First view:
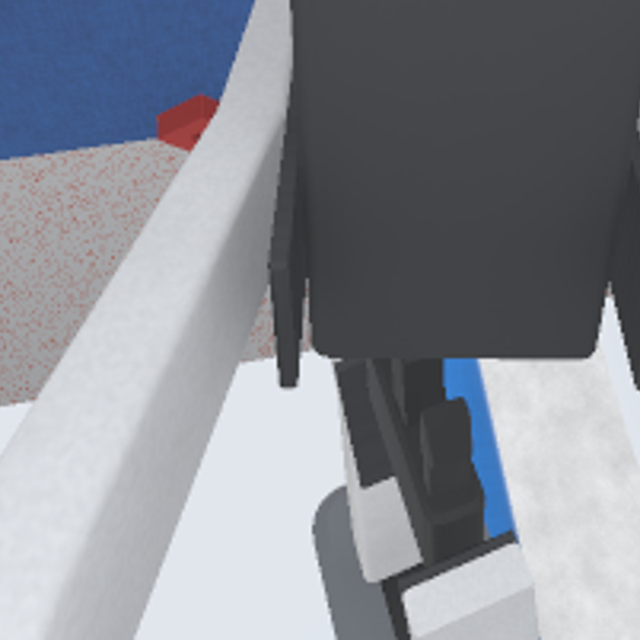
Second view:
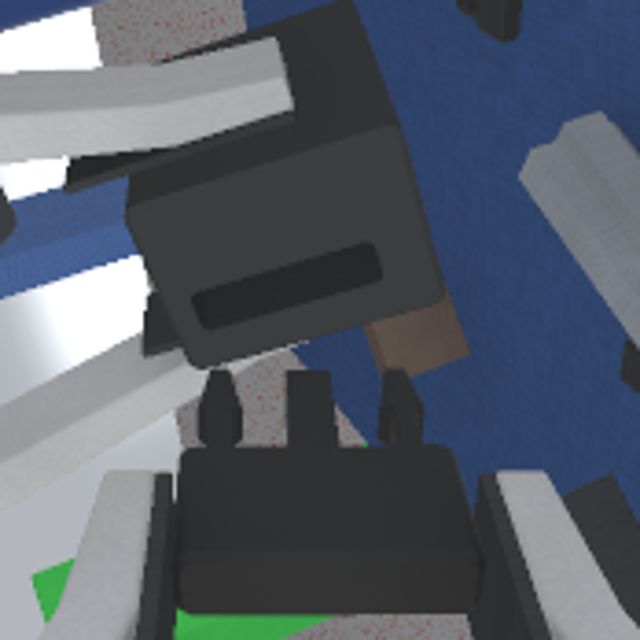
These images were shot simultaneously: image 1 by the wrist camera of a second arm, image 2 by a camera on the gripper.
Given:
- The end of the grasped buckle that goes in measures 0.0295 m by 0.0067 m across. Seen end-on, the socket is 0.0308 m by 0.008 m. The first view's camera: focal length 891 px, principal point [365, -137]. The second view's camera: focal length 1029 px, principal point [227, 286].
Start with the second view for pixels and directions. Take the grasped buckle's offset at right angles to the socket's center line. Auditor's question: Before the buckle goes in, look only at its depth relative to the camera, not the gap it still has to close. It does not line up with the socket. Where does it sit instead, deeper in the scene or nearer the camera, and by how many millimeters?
Nearer the camera, 1.9 mm

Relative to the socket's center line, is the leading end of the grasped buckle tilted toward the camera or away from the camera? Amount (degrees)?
3° away

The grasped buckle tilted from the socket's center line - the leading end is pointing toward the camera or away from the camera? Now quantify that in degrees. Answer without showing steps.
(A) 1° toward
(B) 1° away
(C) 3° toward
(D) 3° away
D
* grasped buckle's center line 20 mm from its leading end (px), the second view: [317, 488]
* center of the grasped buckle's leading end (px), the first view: [416, 338]
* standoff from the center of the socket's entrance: 28.1 mm
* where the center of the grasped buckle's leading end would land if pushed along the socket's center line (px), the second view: [292, 276]
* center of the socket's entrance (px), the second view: [286, 287]
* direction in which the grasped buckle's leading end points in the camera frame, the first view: [-0.05, -0.88, -0.47]
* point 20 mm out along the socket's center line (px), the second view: [295, 363]
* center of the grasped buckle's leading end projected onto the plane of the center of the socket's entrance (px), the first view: [420, 209]
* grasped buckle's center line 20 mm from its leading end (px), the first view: [419, 415]
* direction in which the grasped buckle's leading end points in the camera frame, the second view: [0.00, -0.51, 0.86]
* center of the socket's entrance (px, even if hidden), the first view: [408, 218]

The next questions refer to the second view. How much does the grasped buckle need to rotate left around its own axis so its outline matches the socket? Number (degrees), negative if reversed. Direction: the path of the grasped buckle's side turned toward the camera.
18

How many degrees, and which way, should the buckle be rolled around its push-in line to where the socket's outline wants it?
18° counterclockwise.

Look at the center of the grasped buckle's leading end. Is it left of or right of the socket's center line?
right
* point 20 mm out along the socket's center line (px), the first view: [406, 313]

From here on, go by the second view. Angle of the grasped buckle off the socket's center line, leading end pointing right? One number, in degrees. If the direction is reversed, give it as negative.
1
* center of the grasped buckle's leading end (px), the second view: [306, 388]
